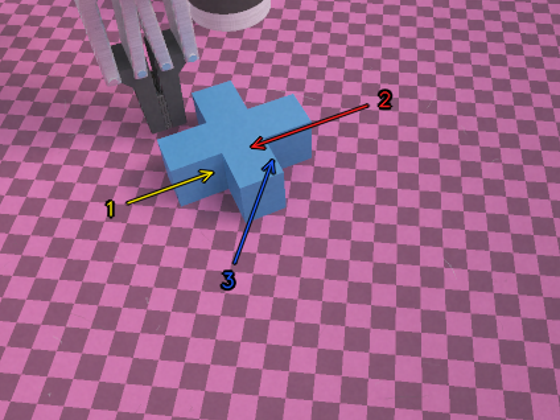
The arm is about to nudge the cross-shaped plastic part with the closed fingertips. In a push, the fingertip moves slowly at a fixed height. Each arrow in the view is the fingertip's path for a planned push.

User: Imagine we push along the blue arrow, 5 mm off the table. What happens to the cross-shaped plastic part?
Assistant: It slides, and turns counterclockwise by about 40° (seen from above).
